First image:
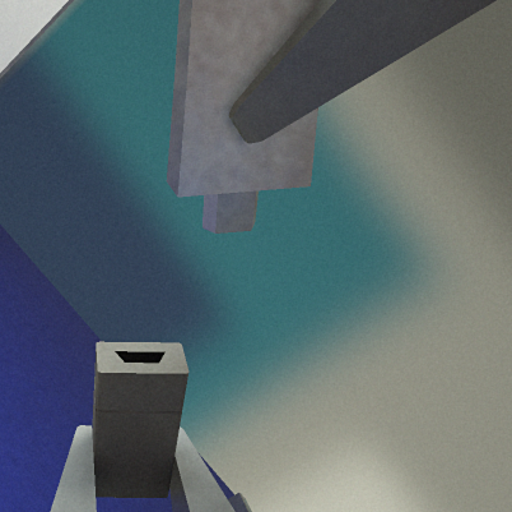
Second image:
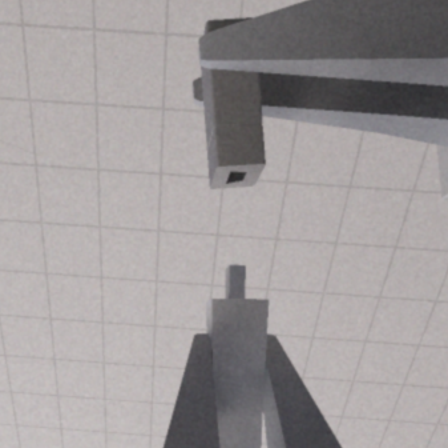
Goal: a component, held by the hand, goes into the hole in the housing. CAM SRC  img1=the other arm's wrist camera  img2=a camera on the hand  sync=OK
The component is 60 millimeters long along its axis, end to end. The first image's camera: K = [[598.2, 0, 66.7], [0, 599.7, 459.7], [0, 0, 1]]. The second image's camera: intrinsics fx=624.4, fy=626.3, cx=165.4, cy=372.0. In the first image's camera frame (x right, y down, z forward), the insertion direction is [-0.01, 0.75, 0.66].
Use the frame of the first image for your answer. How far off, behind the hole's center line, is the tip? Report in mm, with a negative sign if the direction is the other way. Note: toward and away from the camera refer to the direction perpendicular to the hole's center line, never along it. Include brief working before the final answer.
The first image: tip at (231, 229), hole at (141, 357)
The second image: tip at (235, 266), hole at (236, 177)
Let g be the gap along the axis, d the offset away from the first image's camera, and s the offset to the right in the first image
s ≈ 9.2 mm
In the first image it looks 16.5 mm out along the axis: 0.86 g + 0.52 d - 0.03 s = 16.5
In the second image it looks -1.1 mm across the axis (right is positive): -0.94 d + 0.35 s = -1.1
Solving: g = 16.7 mm, d = 4.6 mm
Answer: 4.6

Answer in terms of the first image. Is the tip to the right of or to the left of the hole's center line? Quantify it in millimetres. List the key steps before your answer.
Tip at (231, 229), hole at (141, 357)
Gap along the axis ≈ 16.8 mm
Pushed straight in, it lands at (208, 347)
Its miss has a component of 65.8 px to the right
Scale that way ≈ 7.16 px/mm
Offset = 65.8 / 7.16 = 9.2 mm
Answer: Right, 9.2 mm

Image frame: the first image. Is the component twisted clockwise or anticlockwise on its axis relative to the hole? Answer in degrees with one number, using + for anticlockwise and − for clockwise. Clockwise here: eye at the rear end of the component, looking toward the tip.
2

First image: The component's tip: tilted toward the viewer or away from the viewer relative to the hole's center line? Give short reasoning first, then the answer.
If it were straight, the component would be seen about 71° from end-on
It's seen about 74° from end-on
Its rear end leans 74 - 71 = 3° away from the viewer, so its tip points toward the viewer
Answer: Toward
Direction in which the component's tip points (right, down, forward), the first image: [0.07, 0.80, 0.59]
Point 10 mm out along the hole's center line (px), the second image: (240, 235)
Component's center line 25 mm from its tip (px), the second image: (232, 425)
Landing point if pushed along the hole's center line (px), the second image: (227, 158)

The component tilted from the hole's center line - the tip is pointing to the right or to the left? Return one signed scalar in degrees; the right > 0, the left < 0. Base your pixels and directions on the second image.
5

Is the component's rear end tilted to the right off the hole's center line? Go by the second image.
No
